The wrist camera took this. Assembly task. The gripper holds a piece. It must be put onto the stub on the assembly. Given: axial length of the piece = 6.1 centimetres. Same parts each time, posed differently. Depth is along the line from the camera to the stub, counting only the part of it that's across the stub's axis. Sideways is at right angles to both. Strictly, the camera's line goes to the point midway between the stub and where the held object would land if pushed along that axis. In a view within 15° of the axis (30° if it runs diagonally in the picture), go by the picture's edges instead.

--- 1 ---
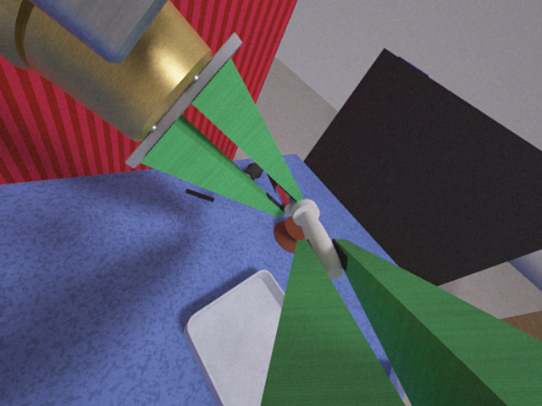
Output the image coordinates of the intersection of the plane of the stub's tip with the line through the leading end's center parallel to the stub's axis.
(302, 208)
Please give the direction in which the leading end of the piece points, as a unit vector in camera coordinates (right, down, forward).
[-0.15, -0.57, 0.81]
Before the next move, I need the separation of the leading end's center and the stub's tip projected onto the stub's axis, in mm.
2

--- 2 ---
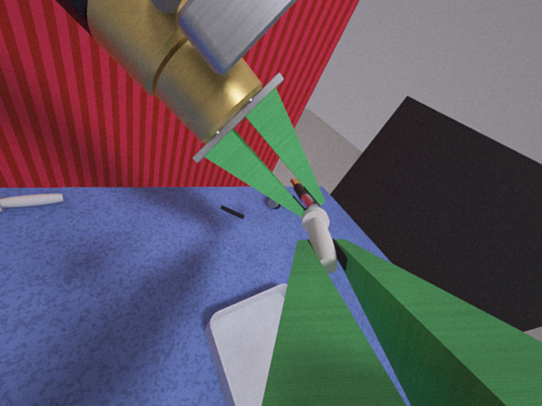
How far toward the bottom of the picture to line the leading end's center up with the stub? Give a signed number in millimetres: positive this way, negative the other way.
0
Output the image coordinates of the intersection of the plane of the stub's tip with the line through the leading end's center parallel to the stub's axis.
(309, 210)
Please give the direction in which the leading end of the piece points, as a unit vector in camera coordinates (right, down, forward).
[0.08, -0.36, 0.93]
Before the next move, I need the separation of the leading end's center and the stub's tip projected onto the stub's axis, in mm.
22

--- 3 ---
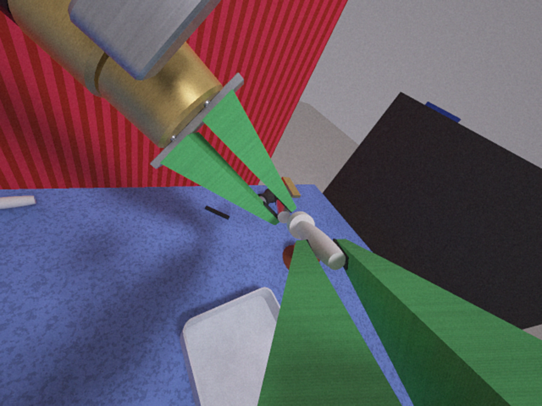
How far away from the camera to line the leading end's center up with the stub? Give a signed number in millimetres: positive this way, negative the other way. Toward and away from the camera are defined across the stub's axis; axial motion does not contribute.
-4
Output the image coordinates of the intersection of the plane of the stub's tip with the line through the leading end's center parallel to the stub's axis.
(296, 217)
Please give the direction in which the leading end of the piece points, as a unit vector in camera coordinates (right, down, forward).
[-0.22, -0.25, 0.94]
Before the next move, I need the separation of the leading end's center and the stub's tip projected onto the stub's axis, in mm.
13

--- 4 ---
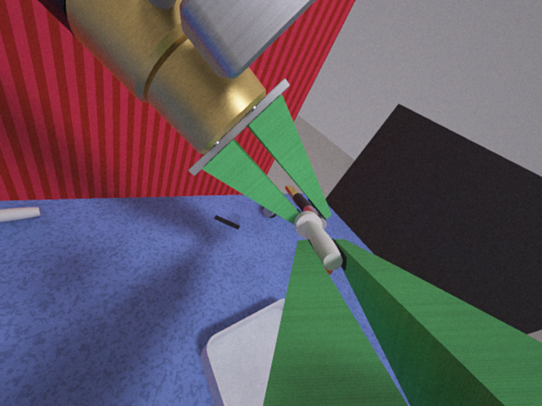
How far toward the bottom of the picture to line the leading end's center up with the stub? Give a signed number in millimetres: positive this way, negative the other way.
4
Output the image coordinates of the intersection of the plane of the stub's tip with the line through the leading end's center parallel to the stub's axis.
(305, 220)
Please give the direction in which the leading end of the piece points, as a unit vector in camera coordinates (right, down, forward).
[-0.06, -0.26, 0.96]
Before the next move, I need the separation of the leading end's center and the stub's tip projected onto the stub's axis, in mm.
5

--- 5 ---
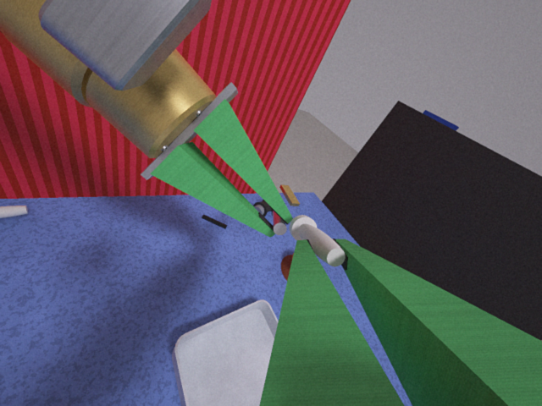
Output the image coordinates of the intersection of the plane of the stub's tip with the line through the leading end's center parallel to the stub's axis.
(300, 225)
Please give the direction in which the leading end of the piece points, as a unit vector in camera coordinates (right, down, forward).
[-0.17, -0.16, 0.97]
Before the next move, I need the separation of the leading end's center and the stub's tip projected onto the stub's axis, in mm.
4

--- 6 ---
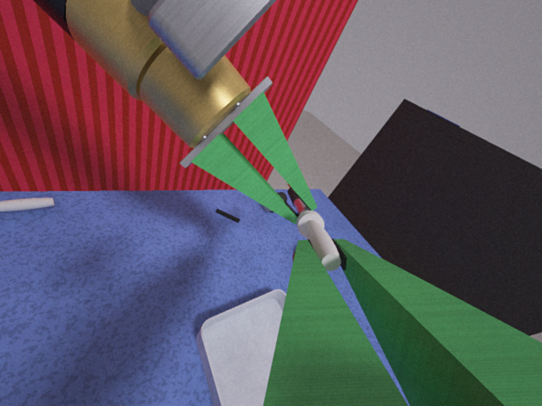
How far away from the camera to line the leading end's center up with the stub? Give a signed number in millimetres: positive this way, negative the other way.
0
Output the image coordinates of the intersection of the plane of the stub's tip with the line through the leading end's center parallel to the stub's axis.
(305, 215)
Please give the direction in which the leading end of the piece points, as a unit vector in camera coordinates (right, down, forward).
[-0.02, -0.27, 0.96]
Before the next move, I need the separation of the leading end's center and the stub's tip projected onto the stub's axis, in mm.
16

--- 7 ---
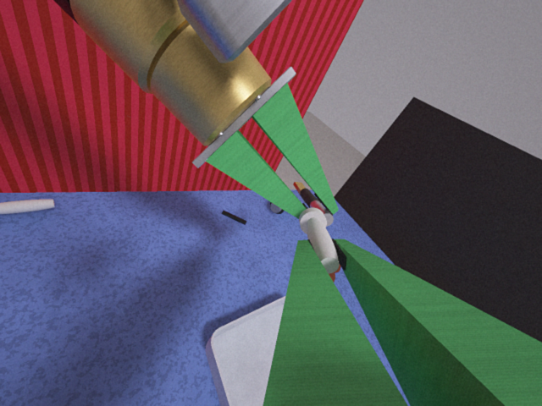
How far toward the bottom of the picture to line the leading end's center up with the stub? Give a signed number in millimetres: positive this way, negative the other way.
1
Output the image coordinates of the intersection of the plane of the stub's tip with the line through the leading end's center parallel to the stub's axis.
(311, 218)
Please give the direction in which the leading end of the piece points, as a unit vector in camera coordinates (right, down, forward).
[0.03, -0.34, 0.94]
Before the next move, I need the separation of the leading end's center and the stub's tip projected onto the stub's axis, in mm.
2
